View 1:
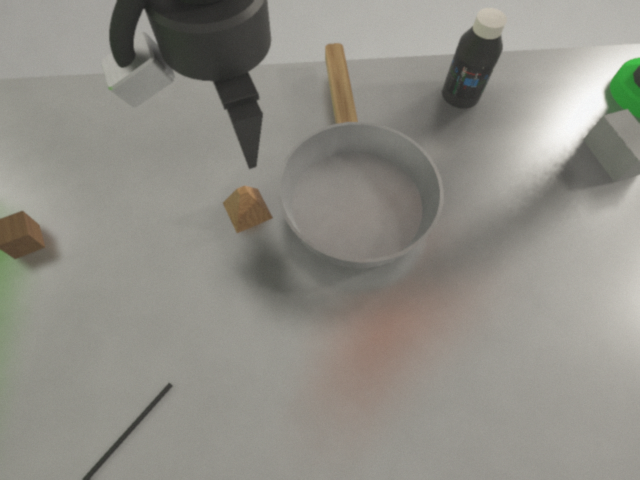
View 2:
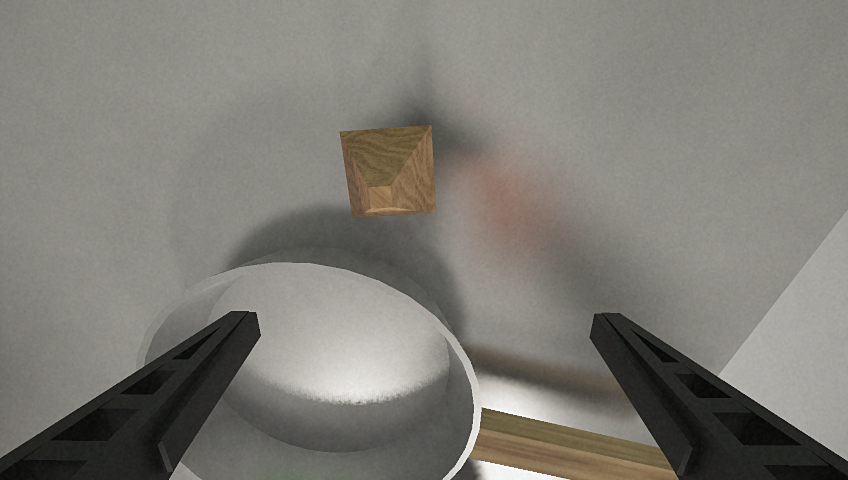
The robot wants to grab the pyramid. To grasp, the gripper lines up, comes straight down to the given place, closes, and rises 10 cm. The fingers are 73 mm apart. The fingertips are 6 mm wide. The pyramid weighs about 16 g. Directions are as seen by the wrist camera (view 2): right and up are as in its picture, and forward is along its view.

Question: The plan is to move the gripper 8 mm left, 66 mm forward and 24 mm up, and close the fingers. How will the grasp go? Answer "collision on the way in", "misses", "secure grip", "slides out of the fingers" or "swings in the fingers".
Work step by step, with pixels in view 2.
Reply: Open fingertips: (310, 225) and (495, 226)
Their height above the table: 32 mm
Way in: clear.
Between the pads: nothing. They close 3 mm to the side of it.
Answer: misses

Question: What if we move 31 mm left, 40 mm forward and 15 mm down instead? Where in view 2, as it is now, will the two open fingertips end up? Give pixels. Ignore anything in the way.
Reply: (217, 343) and (441, 344)

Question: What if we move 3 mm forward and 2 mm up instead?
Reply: (264, 314) and (585, 315)

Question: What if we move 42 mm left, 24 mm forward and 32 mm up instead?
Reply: (149, 193) and (405, 194)

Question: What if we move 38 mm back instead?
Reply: (125, 391) and (728, 395)

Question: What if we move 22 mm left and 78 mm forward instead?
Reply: (288, 283) and (459, 284)

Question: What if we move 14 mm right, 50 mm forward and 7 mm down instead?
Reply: (360, 312) and (567, 313)

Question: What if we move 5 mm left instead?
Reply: (238, 323) and (569, 325)

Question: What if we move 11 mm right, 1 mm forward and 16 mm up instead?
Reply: (310, 252) and (638, 253)
